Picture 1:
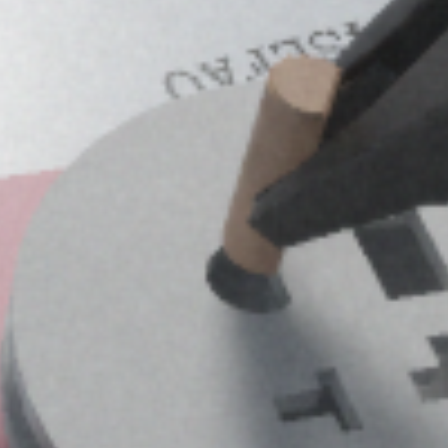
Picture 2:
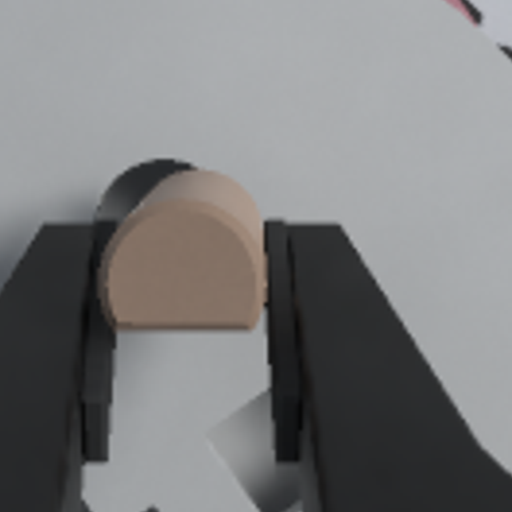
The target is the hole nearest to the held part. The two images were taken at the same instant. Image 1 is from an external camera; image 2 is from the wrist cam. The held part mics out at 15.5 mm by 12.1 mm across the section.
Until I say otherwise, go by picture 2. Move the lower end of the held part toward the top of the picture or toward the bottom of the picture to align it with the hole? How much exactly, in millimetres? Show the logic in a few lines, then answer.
Tip at x=199, y=232, hole at x=164, y=230
Gap along the axis ≈ 4.5 mm
Pushed straight in, it lands at x=199, y=229
Its miss has a component of 0.7 px toward the top of the picture
Scale that way ≈ 8.12 px/mm
Offset = 0.7 / 8.12 = 0.1 mm
Final answer: Down, 0.1 mm

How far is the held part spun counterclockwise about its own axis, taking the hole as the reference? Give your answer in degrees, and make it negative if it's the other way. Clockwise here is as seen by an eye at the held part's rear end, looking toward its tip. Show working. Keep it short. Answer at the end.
Across its tip, its midline runs from x=143, y=232 to x=254, y=232
Matched to the hole, that would run from x=153, y=264 to x=244, y=200
So it's rolled about 35° clockwise
Final answer: -35

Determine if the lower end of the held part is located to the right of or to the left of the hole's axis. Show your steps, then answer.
Tip at x=199, y=232, hole at x=164, y=230
Gap along the axis ≈ 4.5 mm
Pushed straight in, it lands at x=199, y=229
Its miss has a component of 35.1 px right
Scale that way ≈ 8.07 px/mm
Offset = 35.1 / 8.07 = 4.3 mm
Final answer: Right
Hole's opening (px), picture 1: x=252, y=277
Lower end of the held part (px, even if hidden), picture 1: x=261, y=245
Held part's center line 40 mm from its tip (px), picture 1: x=304, y=105
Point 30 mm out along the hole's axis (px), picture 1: x=281, y=169
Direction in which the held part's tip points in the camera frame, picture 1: [-0.06, 0.69, 0.72]
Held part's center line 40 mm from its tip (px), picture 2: x=184, y=276
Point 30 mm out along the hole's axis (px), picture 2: x=156, y=253
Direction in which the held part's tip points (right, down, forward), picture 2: [0.04, 0.04, 1.00]
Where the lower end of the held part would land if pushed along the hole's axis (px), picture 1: x=257, y=260
